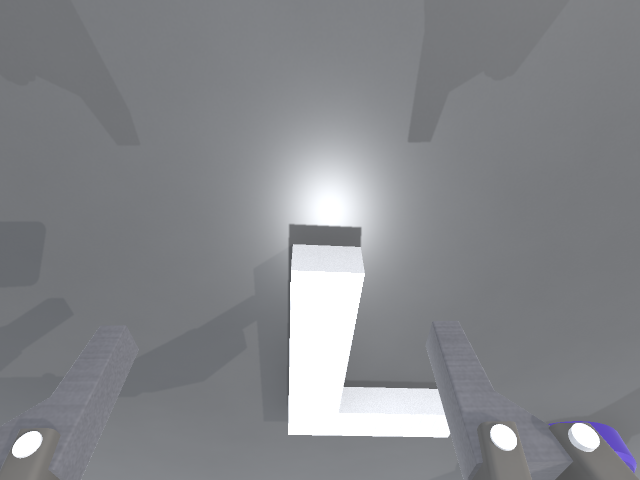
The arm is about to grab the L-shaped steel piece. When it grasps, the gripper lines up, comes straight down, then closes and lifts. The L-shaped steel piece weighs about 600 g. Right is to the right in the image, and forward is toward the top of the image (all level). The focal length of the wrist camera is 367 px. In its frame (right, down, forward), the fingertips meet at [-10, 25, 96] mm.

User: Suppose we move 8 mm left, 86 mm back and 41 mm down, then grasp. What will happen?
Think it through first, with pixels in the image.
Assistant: Open fingertips: [203, 376] and [359, 374]
Their height above the table: 10 mm
Way in: clear.
The fingers overlap it by 5 mm from their tips.
Width at the pads: 27 mm
Once gripped, the pads press on it head-on.
Weight: about 600 g
Center of mass: [346, 379], 17 mm horizontally from the middle of where it's gripped
The pads can hold that.
Answer: It's held firmly, and lifts cleanly.
